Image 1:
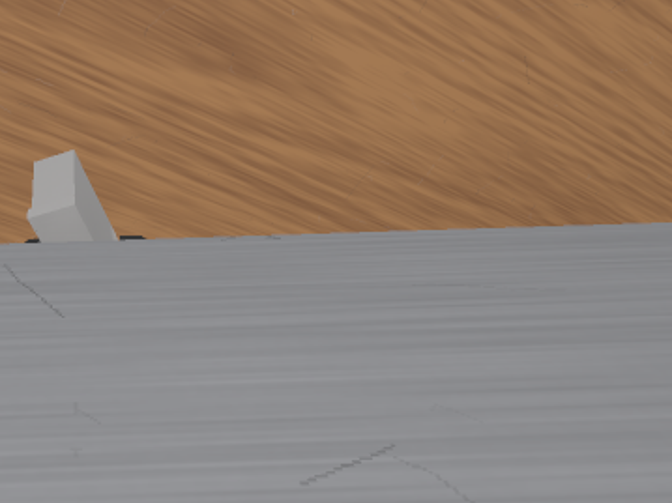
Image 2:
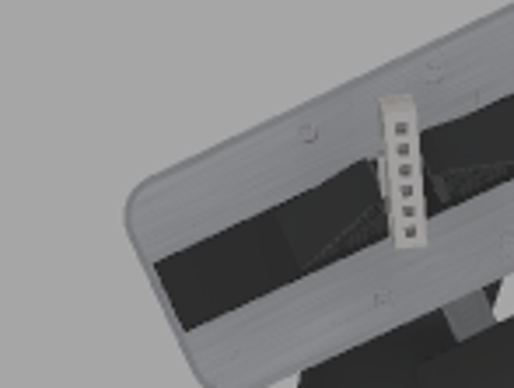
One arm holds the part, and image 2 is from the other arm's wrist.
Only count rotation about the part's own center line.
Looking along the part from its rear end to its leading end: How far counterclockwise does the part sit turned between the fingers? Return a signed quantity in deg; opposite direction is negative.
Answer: +19
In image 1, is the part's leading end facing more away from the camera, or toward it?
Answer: Away
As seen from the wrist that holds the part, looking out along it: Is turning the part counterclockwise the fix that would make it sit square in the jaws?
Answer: No
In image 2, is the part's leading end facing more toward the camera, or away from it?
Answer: Toward
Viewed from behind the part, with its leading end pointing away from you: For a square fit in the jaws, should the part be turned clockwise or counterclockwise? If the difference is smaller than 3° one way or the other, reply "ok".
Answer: Clockwise
